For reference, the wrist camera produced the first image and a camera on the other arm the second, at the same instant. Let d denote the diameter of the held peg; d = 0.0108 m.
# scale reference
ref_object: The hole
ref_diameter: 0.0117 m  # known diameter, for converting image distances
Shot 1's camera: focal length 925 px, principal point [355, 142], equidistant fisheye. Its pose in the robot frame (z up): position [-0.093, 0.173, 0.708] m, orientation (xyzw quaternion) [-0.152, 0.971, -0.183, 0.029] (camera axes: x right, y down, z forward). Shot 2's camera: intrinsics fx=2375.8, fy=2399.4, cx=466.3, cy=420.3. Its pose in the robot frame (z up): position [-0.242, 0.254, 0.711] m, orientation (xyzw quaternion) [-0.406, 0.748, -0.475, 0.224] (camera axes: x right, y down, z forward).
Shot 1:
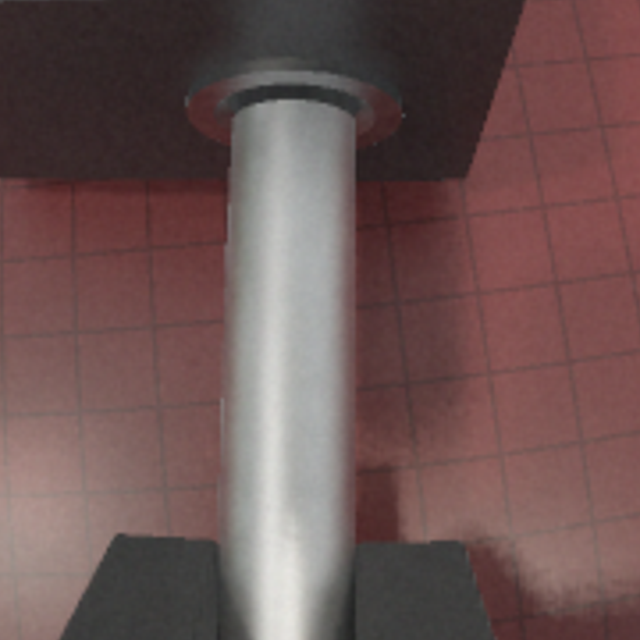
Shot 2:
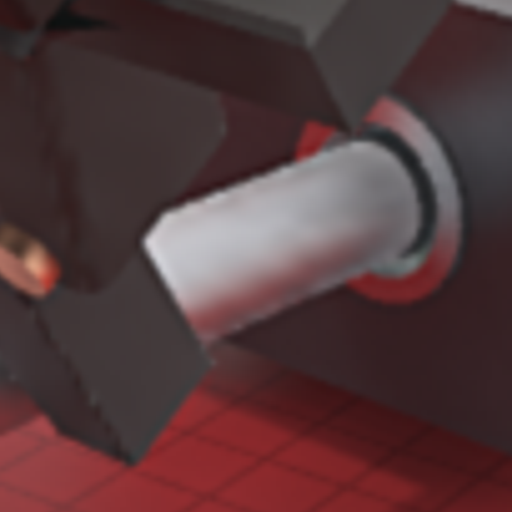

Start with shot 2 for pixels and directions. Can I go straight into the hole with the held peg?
Yes. It's lined up and straight, so slide it straight in.
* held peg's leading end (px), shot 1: [294, 124]
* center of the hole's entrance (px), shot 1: [294, 117]
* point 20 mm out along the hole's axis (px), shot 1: [289, 347]
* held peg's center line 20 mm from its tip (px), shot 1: [289, 355]
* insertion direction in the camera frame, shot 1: [0.00, -0.93, 0.36]
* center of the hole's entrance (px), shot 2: [376, 199]
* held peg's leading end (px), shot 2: [371, 201]
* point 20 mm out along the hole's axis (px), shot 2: [221, 263]
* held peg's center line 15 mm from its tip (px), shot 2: [257, 249]
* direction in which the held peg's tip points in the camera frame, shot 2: [0.61, -0.33, 0.72]
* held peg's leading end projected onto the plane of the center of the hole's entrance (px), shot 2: [376, 199]
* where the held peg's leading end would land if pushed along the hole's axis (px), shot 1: [294, 117]
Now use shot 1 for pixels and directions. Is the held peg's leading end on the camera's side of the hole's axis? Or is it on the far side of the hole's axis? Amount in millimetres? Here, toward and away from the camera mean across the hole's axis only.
0.0 mm
